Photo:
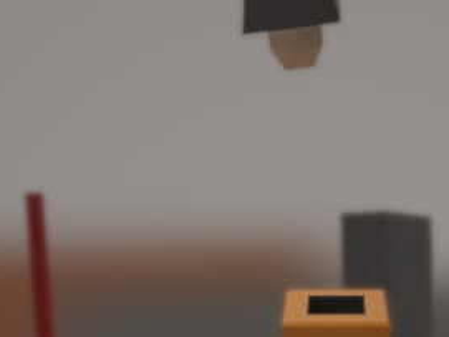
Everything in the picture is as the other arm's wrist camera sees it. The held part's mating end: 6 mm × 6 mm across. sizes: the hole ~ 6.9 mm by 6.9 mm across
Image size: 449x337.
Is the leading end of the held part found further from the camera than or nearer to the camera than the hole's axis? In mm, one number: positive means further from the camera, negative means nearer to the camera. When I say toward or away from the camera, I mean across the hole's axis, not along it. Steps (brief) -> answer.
Tip at (300, 66), hole at (336, 305)
Gap along the axis ≈ 27.4 mm
Pushed straight in, it lands at (304, 290)
Its miss has a component of 15.1 px further from the camera
Scale that way ≈ 2.54 px/mm
Offset = 15.1 / 2.54 = 5.9 mm
=> 5.9

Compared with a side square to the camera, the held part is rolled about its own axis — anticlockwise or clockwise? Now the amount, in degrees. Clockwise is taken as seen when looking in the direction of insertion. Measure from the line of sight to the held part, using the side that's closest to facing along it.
Clockwise, 3 degrees

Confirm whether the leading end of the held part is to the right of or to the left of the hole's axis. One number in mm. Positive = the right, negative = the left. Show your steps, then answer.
Tip at (300, 66), hole at (336, 305)
Gap along the axis ≈ 27.4 mm
Pushed straight in, it lands at (304, 290)
Its miss has a component of 31.9 px to the left
Scale that way ≈ 7.85 px/mm
Offset = 31.9 / 7.85 = 4.1 mm
=> -4.1

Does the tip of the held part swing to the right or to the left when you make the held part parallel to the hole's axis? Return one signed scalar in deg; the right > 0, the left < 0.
-7

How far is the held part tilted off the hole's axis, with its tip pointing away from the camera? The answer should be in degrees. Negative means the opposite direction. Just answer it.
5

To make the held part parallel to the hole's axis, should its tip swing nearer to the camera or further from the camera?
Nearer
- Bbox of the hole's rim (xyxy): [307, 296, 364, 314]
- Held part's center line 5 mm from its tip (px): (294, 20)
